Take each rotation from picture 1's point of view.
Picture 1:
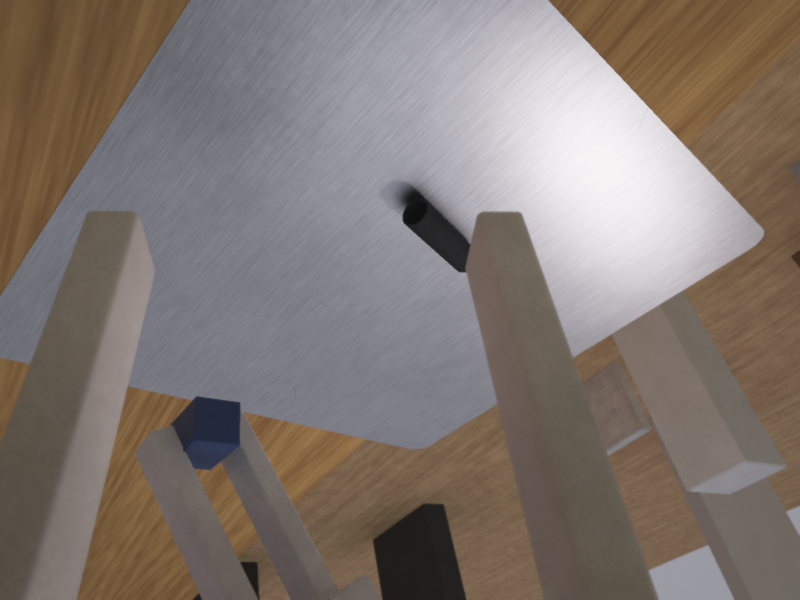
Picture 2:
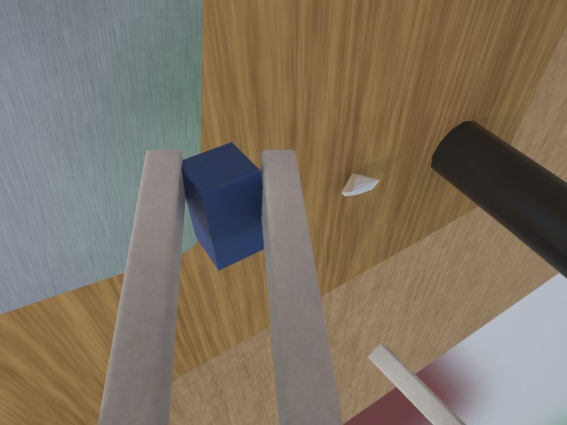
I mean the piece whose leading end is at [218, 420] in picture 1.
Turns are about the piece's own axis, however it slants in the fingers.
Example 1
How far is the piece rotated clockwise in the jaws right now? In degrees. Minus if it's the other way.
26
